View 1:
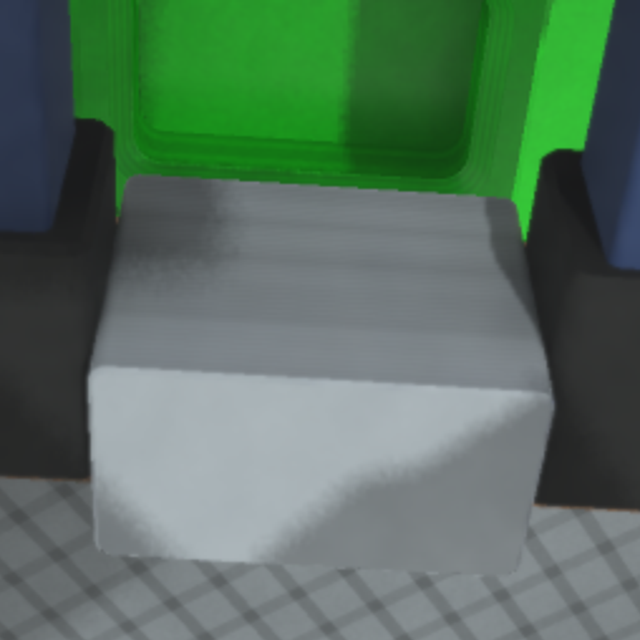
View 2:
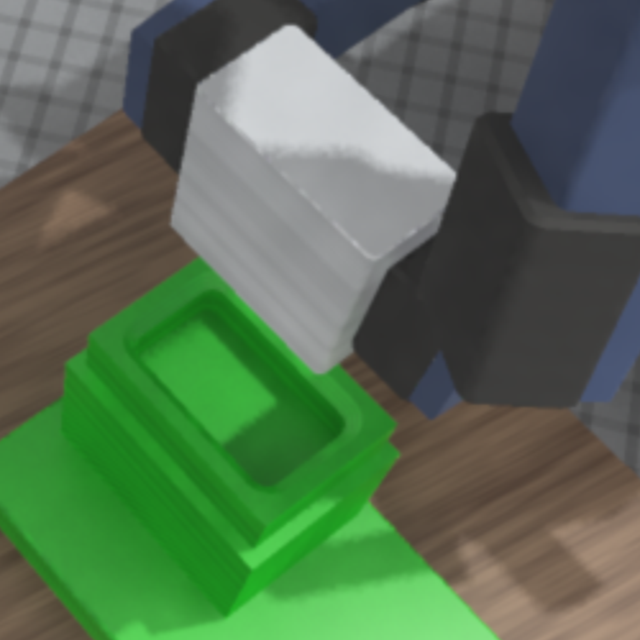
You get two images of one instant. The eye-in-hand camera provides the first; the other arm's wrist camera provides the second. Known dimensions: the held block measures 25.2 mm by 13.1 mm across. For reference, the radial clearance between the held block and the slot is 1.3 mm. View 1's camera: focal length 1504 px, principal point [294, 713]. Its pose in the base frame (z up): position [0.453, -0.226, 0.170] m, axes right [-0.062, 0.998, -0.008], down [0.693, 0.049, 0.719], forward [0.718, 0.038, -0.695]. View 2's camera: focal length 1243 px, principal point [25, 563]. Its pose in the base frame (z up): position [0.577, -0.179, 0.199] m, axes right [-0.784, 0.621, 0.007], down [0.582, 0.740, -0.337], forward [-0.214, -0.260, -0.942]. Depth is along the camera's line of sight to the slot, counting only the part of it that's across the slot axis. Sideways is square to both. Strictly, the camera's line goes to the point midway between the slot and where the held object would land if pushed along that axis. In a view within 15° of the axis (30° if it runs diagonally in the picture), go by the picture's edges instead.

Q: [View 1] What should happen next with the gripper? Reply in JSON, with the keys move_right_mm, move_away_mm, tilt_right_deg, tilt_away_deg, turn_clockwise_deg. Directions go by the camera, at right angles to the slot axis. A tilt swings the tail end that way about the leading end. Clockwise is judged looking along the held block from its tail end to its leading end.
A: {"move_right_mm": -0.7, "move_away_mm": -0.7, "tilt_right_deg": 0, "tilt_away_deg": 0, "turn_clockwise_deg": 0}
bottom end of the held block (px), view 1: [315, 276]
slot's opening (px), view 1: [306, 87]
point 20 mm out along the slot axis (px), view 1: [305, 209]
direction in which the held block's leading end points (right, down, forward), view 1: [0.01, -0.72, 0.69]
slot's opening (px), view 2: [241, 378]
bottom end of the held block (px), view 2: [284, 267]
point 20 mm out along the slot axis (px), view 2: [270, 298]
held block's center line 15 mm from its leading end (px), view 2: [314, 183]
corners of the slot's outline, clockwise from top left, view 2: [129, 338], [216, 276], [355, 419], [267, 487]
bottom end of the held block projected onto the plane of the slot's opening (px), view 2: [241, 385]
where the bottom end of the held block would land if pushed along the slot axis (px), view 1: [315, 95]
